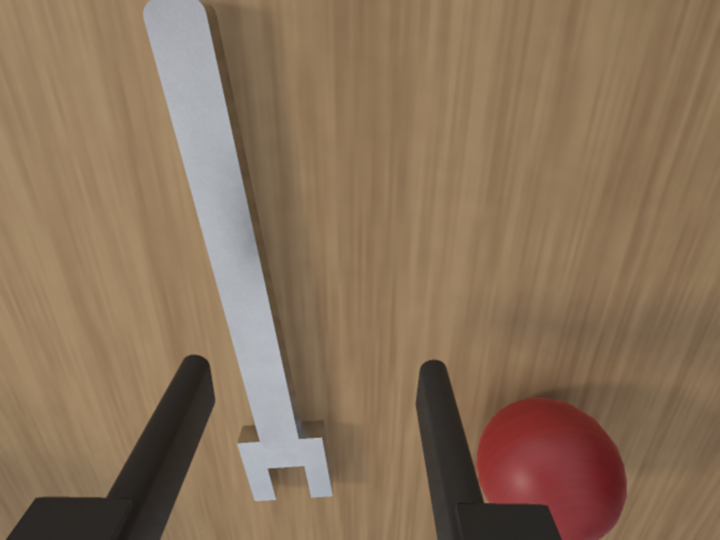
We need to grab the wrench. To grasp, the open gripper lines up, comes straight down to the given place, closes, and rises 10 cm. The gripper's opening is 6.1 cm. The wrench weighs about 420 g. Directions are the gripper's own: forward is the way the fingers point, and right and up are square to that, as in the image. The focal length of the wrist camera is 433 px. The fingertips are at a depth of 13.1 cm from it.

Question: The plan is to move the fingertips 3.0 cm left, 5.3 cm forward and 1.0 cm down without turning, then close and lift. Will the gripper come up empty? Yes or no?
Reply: No

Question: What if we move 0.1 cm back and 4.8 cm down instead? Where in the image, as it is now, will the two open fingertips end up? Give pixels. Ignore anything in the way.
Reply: (230, 488) and (404, 491)
